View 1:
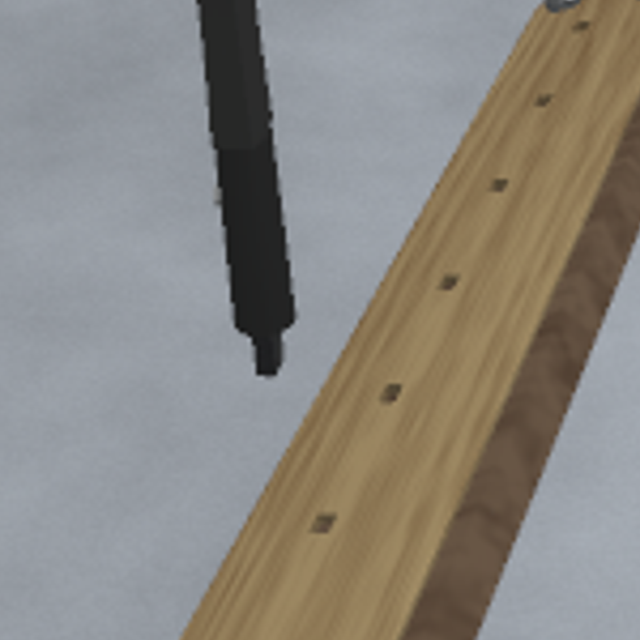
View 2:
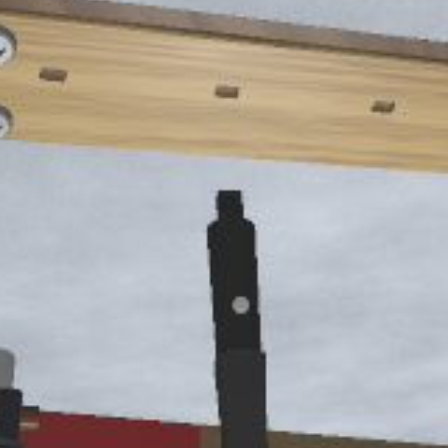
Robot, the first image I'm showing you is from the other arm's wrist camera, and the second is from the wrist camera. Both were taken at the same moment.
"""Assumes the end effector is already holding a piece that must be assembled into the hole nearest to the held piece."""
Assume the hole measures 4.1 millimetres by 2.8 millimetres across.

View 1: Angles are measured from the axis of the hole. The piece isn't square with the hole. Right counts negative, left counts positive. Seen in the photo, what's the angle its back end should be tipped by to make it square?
7°
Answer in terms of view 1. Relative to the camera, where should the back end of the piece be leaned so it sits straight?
Away from the camera
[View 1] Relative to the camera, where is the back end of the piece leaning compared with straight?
Toward the camera
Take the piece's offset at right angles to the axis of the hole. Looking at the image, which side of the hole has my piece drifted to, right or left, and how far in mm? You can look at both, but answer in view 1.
Left, 1.3 mm
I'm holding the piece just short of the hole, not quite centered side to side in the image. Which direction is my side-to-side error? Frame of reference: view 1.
Leftward.
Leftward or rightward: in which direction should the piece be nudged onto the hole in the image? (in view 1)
Rightward
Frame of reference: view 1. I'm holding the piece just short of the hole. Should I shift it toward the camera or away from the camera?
I should shift it away from the camera.
